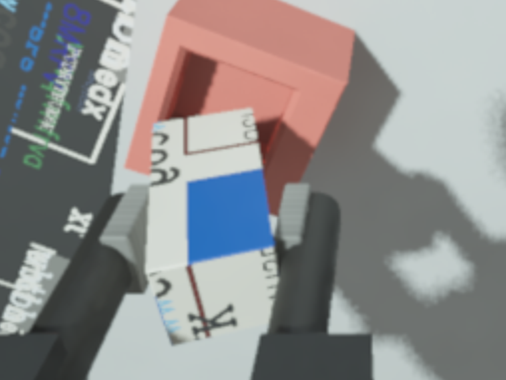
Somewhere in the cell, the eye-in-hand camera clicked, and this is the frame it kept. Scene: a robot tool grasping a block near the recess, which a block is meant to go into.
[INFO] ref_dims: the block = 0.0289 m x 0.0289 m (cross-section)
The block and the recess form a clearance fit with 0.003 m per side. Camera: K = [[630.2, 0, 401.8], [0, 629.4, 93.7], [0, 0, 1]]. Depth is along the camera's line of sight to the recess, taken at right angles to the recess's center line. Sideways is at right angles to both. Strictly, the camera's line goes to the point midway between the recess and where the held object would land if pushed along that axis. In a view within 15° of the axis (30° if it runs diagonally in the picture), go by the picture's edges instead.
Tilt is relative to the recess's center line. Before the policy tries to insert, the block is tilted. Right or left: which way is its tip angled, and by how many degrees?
Left, 16 degrees
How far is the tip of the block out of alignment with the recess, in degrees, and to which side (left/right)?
16 degrees, left
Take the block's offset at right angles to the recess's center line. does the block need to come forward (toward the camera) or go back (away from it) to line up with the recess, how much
forward, 8 mm
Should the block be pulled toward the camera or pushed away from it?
pulled
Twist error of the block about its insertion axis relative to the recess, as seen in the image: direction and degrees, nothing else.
counterclockwise 24°
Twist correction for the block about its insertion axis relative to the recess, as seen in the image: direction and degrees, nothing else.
clockwise 24°
